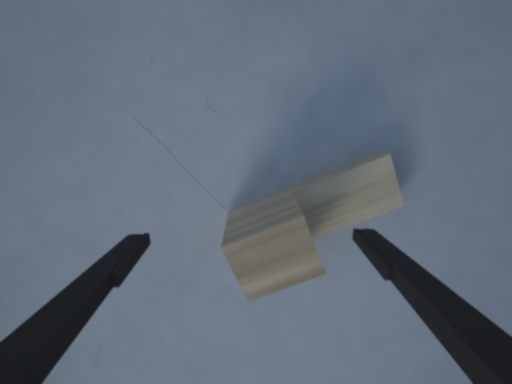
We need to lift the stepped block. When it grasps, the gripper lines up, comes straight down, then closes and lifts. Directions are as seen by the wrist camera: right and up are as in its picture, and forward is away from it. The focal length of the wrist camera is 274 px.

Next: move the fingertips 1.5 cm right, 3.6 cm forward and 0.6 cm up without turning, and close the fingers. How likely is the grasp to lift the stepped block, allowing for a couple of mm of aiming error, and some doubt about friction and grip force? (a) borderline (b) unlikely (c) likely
b

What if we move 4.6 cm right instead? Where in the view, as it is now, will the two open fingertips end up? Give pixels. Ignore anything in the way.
[269, 238] and [470, 233]

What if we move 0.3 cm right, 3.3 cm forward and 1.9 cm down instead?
[181, 265] and [334, 261]
